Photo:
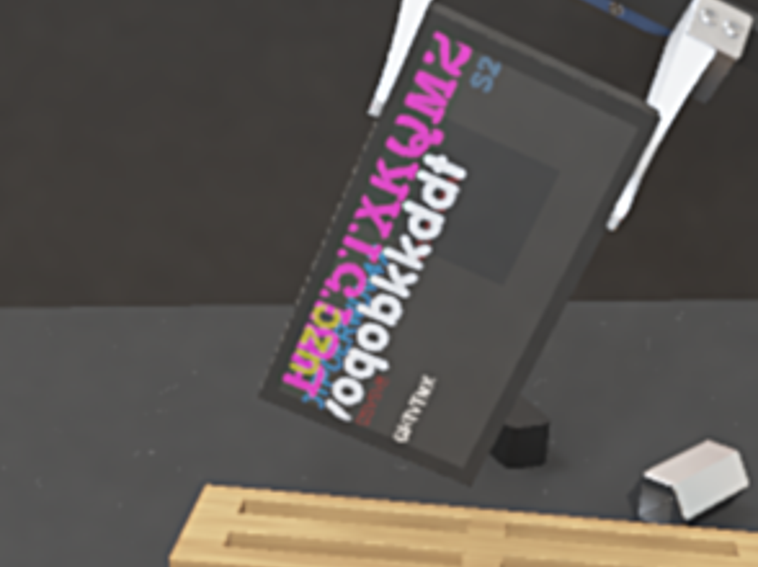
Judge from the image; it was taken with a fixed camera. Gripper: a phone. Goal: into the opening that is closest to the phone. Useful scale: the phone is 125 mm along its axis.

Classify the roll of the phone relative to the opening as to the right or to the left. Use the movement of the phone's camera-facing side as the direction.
Right

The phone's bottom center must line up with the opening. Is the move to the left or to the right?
Left

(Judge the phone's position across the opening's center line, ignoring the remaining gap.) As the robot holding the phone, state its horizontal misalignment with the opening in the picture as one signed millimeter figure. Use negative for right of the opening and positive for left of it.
-3.1 mm

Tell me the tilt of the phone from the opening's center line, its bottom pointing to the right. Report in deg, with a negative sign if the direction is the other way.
-21

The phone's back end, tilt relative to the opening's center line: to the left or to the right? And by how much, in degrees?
21 degrees right

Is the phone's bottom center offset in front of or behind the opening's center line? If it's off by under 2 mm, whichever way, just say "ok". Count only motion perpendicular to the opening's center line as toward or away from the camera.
Behind

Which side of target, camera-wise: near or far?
Far.

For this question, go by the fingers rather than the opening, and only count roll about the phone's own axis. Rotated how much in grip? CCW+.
+3°

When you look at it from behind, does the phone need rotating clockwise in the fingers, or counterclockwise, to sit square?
clockwise

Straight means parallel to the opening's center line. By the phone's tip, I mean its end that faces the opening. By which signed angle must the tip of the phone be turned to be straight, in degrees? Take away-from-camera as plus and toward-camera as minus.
-4°

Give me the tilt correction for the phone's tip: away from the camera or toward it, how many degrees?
Toward the camera, 4°
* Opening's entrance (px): [354, 515]
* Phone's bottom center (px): [366, 435]
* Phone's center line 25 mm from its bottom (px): [399, 367]
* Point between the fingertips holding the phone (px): [496, 165]
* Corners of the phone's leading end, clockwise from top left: [261, 383], [471, 472], [471, 487], [257, 397]
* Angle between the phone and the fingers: 55 degrees
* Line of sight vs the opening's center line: 63 degrees
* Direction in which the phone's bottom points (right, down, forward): [-0.41, 0.77, 0.48]
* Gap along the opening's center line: 25.6 mm
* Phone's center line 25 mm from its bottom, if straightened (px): [369, 359]
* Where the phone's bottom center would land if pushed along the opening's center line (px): [364, 510]
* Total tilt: 22 degrees
